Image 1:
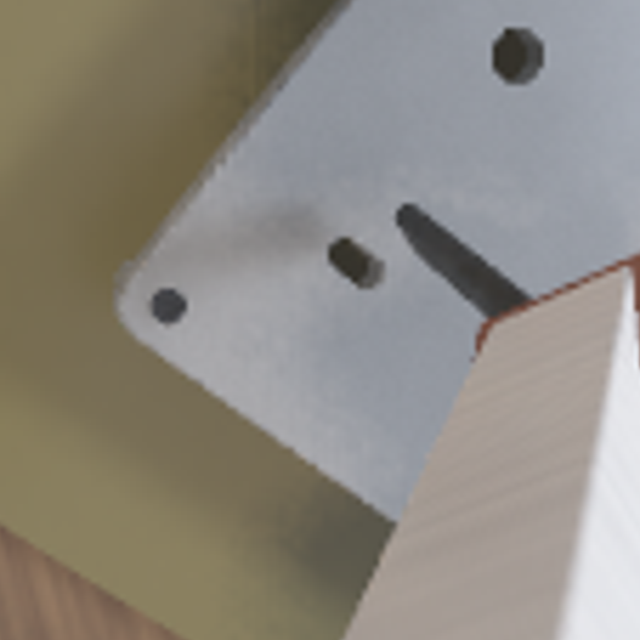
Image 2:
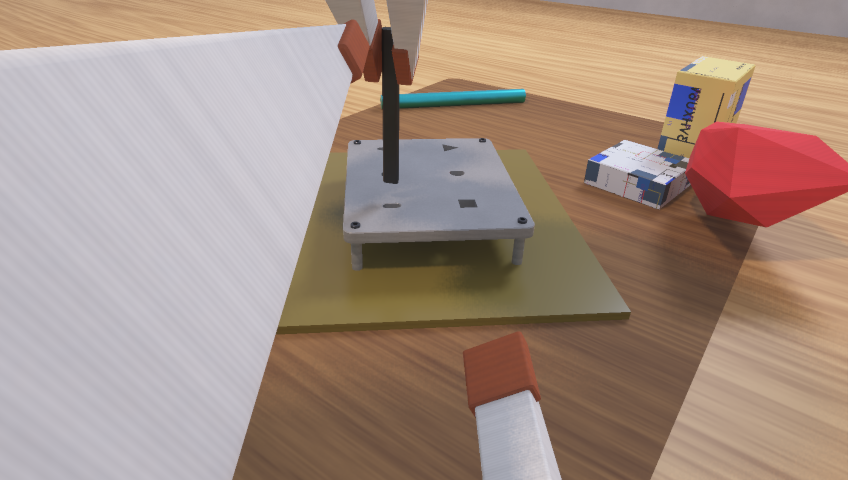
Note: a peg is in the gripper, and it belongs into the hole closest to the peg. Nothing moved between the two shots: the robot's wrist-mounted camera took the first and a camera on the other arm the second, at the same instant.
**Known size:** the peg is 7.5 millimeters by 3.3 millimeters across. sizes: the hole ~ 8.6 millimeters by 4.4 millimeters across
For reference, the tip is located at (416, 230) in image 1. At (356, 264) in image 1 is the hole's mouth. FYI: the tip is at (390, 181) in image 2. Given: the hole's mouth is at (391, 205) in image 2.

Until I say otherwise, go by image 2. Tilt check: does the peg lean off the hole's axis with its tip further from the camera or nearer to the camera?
further
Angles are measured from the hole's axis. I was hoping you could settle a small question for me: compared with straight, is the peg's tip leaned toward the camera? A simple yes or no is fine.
No
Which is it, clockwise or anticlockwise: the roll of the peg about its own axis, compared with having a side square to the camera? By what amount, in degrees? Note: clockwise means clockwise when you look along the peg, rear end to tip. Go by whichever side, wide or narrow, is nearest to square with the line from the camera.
Can't tell exactly from this view: somewhere between 19° clockwise and 12° anticlockwise. A closer look or another angle would help.
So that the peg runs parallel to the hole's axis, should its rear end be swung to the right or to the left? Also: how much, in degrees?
0°
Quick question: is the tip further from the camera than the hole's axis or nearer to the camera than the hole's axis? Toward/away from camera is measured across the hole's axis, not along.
further
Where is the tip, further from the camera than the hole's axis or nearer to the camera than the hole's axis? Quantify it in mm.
further, 7 mm
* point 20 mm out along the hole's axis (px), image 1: (414, 291)
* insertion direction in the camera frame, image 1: [-0.48, -0.24, 0.84]
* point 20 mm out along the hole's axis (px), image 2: (391, 166)
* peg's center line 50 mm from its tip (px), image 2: (390, 81)
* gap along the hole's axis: 9 mm
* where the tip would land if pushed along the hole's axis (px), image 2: (391, 198)
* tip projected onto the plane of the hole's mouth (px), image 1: (390, 220)
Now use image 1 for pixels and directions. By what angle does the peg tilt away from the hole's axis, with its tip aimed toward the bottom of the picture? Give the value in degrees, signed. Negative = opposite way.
-7
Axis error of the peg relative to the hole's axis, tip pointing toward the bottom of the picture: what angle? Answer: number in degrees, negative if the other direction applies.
-7
